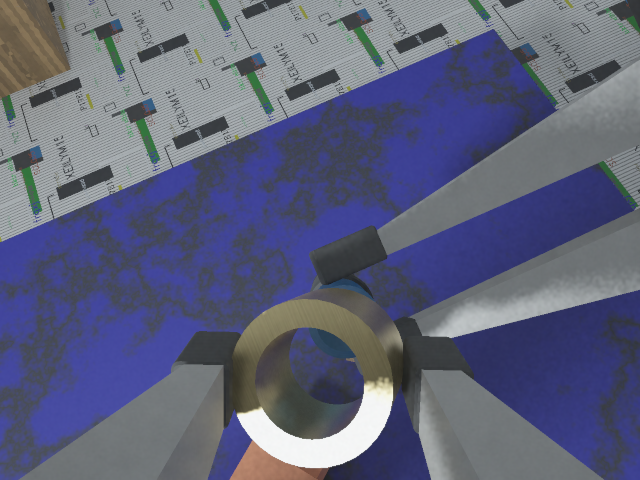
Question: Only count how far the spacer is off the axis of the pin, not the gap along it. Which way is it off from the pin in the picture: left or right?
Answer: Left
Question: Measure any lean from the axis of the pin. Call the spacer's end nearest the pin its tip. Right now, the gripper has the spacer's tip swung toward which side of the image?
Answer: Right
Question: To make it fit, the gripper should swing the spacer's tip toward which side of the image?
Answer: Left
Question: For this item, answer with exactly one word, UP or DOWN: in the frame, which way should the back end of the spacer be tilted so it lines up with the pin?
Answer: UP
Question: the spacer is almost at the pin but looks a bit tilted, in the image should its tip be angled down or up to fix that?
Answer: its tip should be angled down.
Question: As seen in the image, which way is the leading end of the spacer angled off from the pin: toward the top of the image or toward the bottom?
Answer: top
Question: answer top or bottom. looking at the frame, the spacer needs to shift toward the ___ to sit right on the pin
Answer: top
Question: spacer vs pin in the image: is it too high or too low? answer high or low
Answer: low
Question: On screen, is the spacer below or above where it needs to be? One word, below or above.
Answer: below
